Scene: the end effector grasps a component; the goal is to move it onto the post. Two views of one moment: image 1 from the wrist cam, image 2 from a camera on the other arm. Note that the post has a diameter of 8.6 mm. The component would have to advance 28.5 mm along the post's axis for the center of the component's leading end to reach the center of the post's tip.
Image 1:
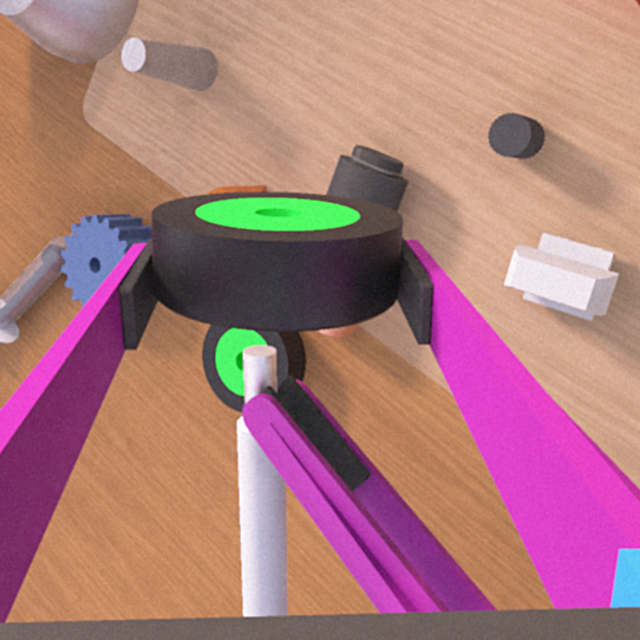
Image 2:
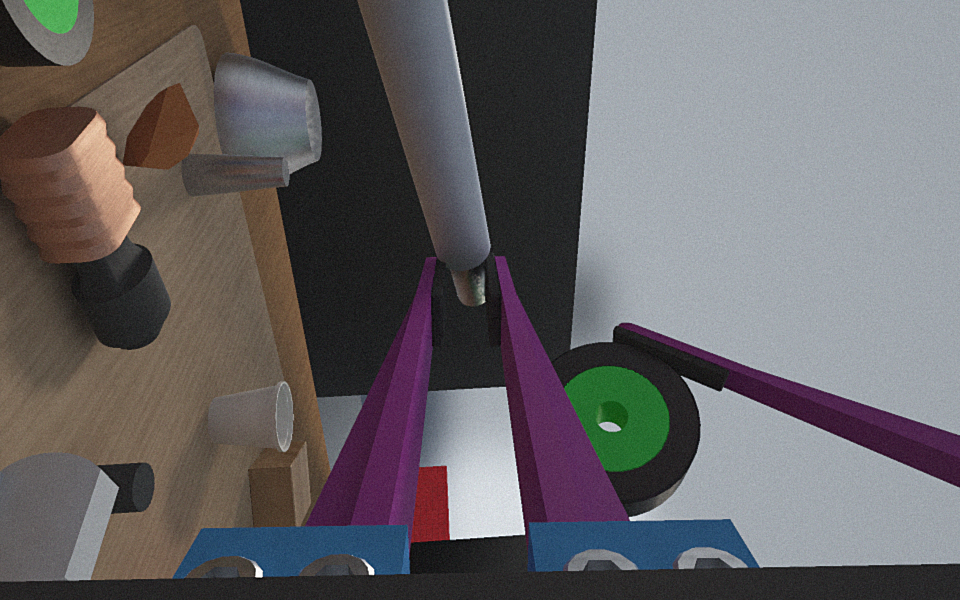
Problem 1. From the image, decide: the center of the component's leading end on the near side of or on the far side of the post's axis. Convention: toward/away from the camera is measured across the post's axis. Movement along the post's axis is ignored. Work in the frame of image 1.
Near side
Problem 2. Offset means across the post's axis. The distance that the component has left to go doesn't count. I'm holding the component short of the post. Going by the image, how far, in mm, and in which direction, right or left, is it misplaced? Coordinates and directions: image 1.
3.9 mm, right
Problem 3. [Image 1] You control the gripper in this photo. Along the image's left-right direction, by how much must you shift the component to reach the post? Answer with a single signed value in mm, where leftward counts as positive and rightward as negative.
+3.9 mm
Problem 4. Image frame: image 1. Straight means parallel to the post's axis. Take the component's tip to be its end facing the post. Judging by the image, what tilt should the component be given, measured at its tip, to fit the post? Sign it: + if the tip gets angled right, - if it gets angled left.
2°
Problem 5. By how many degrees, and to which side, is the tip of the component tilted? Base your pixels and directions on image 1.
2° to the left
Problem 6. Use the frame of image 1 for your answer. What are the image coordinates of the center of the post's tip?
(259, 350)
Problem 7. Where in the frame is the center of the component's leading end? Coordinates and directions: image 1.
(276, 291)
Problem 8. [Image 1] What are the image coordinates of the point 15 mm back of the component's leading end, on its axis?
(277, 216)
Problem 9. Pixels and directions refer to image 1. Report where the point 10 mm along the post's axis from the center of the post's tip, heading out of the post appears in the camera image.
(258, 314)
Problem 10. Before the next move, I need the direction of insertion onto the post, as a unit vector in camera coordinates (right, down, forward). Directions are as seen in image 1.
[0.01, 0.96, 0.27]
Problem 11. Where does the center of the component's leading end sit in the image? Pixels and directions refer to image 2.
(611, 416)
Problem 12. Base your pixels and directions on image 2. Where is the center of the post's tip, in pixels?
(473, 292)
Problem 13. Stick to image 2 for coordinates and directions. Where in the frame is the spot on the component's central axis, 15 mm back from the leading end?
(608, 435)
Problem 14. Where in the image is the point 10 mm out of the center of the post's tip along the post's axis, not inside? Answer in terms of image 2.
(478, 310)
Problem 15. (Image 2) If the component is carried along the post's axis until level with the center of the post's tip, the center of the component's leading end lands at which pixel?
(619, 374)
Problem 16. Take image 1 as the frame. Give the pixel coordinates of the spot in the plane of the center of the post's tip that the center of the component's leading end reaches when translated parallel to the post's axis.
(278, 424)
